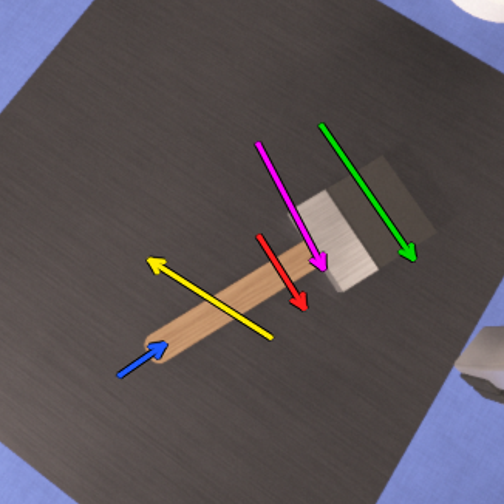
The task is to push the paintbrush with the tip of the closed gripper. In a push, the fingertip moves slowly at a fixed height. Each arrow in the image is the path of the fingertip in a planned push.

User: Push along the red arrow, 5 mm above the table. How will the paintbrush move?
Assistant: It slides, and turns counterclockwise by about 30° (seen from above).
